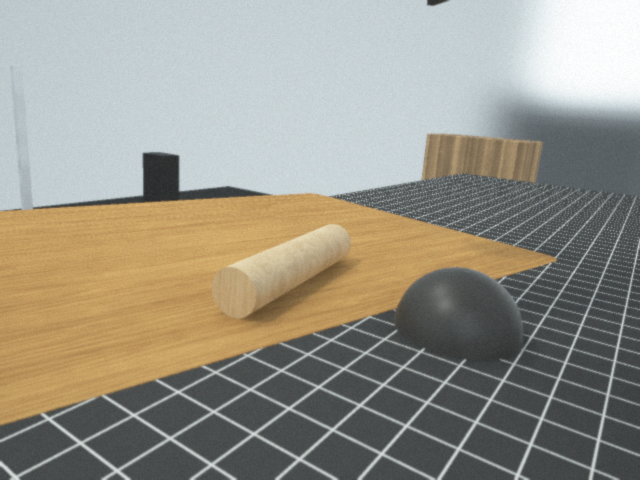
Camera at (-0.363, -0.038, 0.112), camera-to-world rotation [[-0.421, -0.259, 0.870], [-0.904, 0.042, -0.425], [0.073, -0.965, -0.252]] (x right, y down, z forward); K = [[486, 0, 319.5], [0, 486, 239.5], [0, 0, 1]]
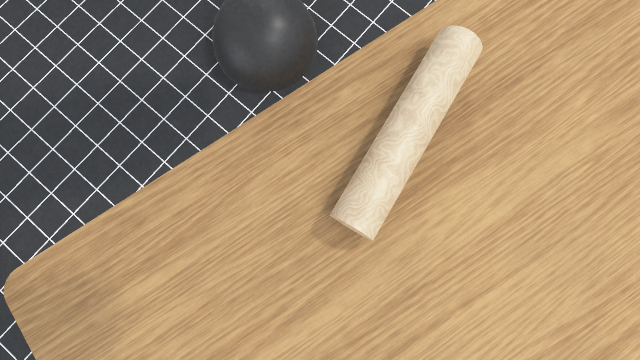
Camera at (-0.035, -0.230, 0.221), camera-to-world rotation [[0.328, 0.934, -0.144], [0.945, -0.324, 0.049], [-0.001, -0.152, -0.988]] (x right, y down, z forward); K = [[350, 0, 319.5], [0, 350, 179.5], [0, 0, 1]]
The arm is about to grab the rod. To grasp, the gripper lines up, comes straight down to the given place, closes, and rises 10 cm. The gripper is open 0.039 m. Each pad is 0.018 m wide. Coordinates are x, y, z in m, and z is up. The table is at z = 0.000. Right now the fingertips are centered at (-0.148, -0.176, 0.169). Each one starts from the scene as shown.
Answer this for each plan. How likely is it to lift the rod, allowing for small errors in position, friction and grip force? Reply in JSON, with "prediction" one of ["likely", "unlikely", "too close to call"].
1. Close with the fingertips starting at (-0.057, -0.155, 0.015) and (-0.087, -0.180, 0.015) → {"prediction": "likely"}
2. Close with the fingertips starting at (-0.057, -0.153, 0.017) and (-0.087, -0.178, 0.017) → {"prediction": "likely"}
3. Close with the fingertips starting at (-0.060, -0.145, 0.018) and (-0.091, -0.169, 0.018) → {"prediction": "too close to call"}
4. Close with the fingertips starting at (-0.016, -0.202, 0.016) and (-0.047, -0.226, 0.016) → {"prediction": "likely"}
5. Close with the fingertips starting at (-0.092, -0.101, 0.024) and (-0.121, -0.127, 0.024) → {"prediction": "unlikely"}
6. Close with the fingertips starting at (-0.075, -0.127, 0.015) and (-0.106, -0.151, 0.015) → {"prediction": "likely"}
